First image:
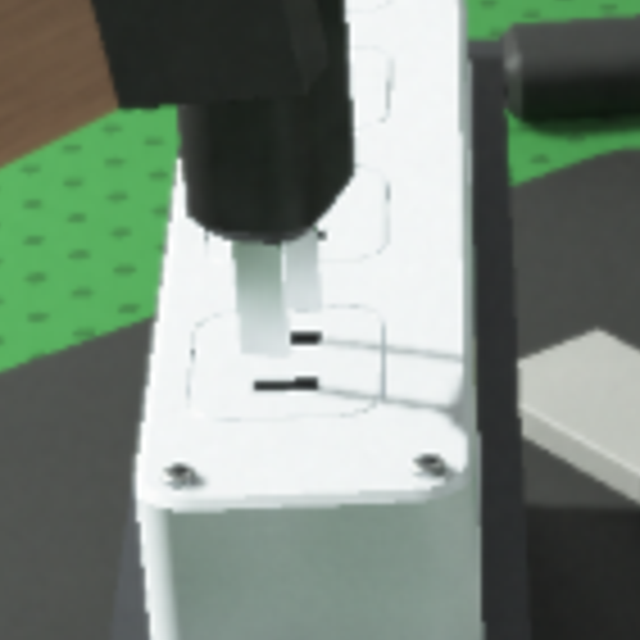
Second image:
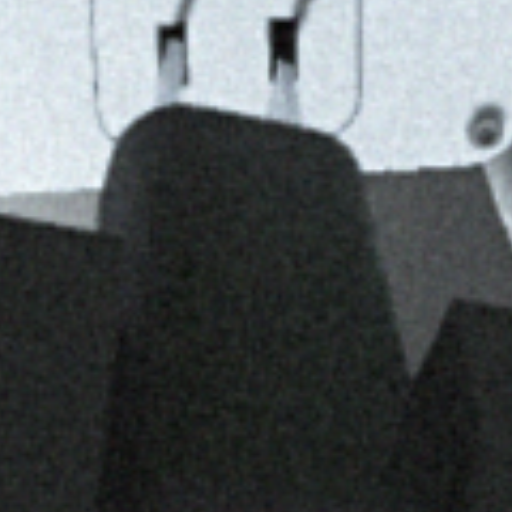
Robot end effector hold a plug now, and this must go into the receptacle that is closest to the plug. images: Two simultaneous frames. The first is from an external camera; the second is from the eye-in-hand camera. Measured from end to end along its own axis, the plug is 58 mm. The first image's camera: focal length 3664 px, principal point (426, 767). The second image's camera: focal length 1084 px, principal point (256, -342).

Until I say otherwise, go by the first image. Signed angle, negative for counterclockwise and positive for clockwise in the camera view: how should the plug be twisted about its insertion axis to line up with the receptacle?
-17°

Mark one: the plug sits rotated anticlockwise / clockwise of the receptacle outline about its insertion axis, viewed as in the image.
clockwise
